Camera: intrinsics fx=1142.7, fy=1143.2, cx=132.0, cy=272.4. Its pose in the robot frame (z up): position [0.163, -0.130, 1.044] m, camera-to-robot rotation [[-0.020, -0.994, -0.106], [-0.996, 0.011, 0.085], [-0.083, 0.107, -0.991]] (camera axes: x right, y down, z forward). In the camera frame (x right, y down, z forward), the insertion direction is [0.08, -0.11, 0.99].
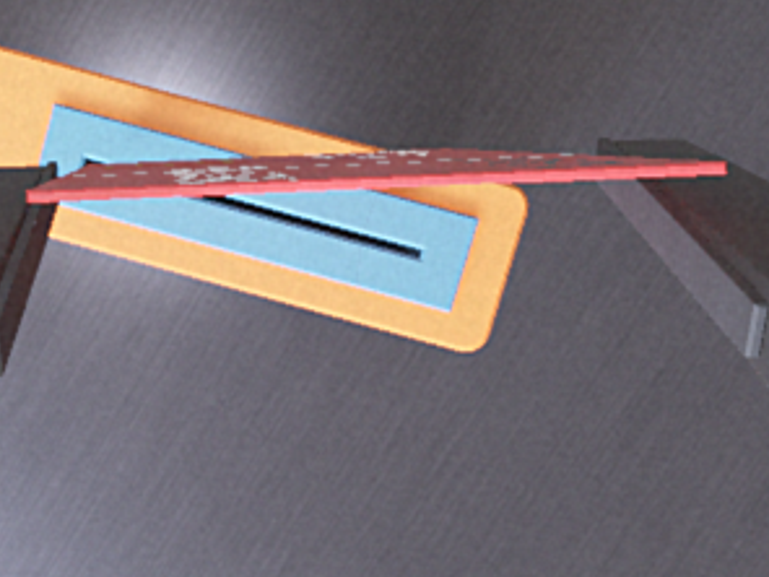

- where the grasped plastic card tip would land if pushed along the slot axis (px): (266, 159)
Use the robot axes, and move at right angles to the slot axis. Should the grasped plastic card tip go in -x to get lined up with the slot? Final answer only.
yes
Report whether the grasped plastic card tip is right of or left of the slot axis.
right
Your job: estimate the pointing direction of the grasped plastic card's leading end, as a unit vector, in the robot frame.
[0.01, 0.06, -1.00]
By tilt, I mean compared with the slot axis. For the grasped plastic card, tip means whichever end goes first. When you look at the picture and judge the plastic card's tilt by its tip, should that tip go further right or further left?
The tip should go further right.
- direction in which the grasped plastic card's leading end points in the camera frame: [0.02, -0.12, 0.99]
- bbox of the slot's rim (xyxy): [88, 158, 417, 256]
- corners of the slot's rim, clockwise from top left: (90, 158), (417, 248), (414, 256), (88, 167)
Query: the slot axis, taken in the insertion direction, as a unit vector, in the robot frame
[0.00, 0.00, -1.00]
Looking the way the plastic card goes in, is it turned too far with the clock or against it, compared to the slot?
Against it
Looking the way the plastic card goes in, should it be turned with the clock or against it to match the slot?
With it
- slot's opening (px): (251, 207)
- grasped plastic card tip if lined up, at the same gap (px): (252, 208)
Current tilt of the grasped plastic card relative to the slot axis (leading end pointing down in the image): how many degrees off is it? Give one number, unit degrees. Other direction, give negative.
-1
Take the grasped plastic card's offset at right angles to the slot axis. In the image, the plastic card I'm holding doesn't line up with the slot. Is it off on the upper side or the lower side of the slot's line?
upper
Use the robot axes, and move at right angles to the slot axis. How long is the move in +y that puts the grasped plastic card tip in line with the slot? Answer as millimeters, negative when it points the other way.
2.3
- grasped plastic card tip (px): (266, 159)
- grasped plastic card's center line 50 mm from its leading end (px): (311, 168)
